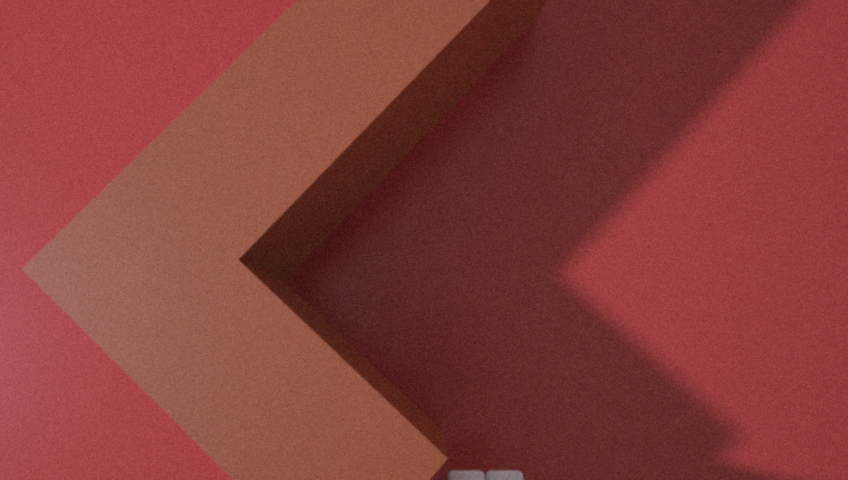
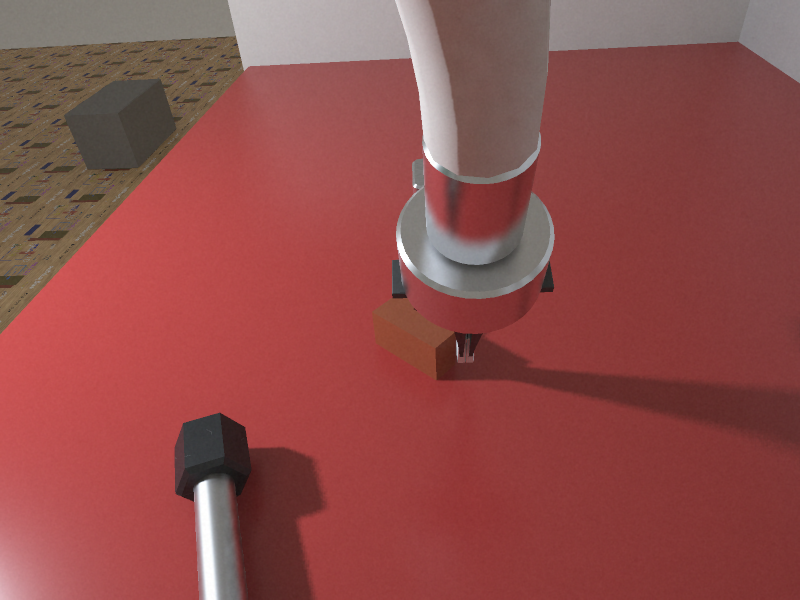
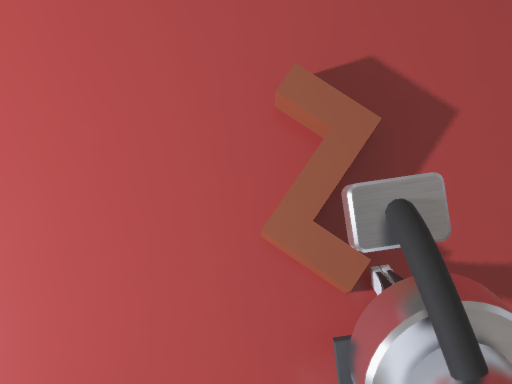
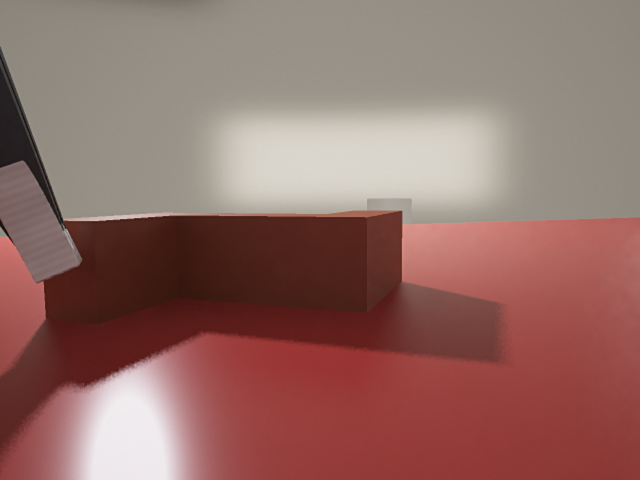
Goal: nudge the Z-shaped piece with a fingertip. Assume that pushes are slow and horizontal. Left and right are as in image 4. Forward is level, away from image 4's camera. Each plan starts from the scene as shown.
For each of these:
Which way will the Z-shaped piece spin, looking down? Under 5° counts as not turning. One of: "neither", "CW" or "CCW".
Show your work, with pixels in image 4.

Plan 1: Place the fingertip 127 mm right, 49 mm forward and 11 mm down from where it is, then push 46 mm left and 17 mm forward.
Center of mass: [252, 256]
Path: [438, 278] to [325, 272]
Looking along the push, its line passes 24 mm right of the center of mass.
Pushing on the right turns it counterclockwise.
Answer: CCW

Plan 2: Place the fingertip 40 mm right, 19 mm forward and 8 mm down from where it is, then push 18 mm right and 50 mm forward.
Center of mass: [252, 256]
Path: [207, 285] to [273, 264]
The line of the push goes through the center of mass.
That leaves almost no lever to turn it.
Answer: neither

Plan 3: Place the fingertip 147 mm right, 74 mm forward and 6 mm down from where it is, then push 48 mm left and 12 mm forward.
Center of mass: [252, 256]
Path: [468, 256] to [361, 254]
Looking along the push, its line passes 46 mm right of the center of mass.
Pushing on the right turns it counterclockwise.
Answer: CCW

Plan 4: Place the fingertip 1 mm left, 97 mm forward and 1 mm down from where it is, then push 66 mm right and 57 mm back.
Center of mass: [252, 256]
Path: [160, 243] to [282, 256]
The line of the push goes through the center of mass.
The fingertip meets that side 69° from head-on, so it slides along it, and the force ends up right of the center of mass.
That turns it counterclockwise.
Answer: CCW

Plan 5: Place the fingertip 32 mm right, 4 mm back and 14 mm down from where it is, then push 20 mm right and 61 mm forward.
Center of mass: [252, 256]
Path: [163, 318] to [257, 281]
Looking along the push, its line passes 1 mm left of the center of mass.
That leaves almost no lever to turn it.
Answer: neither

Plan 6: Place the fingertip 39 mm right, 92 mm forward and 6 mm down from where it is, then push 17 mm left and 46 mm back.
Center of mass: [252, 256]
Path: [239, 254] to [178, 269]
Looking along the push, its line passes 26 mm right of the center of mass.
Pushing on the right turns it counterclockwise.
Answer: CCW

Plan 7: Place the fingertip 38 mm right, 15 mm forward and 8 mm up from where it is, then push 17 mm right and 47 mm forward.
Center of mass: [252, 256]
Path: [195, 239] to [263, 229]
Looking along the push, its line passes 1 mm left of the center of mass.
That leaves almost no lever to turn it.
Answer: neither
